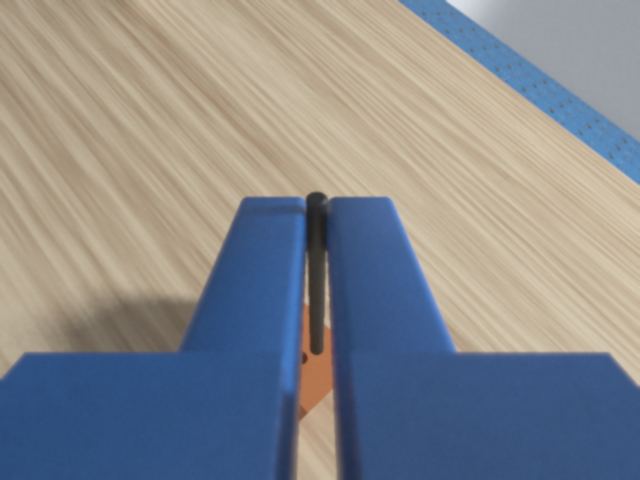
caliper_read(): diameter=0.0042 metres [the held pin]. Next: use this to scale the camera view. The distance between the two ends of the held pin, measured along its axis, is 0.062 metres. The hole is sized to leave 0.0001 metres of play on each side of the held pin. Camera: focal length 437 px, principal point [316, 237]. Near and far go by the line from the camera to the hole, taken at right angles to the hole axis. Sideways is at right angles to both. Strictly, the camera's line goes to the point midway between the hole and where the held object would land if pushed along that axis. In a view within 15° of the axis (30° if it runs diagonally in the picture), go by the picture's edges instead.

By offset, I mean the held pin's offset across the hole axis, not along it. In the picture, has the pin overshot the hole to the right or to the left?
It has overshot to the right.

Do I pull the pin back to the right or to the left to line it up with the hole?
left

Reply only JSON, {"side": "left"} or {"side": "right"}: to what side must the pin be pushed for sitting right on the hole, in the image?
{"side": "left"}

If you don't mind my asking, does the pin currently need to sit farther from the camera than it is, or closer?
closer

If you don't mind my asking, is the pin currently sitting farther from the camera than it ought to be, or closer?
farther

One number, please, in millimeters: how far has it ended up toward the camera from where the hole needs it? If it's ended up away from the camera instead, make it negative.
-1.8 mm

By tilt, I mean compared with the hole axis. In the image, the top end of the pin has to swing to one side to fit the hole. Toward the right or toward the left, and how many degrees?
Toward the right, 17°

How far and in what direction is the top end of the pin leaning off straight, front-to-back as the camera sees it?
14° toward the camera
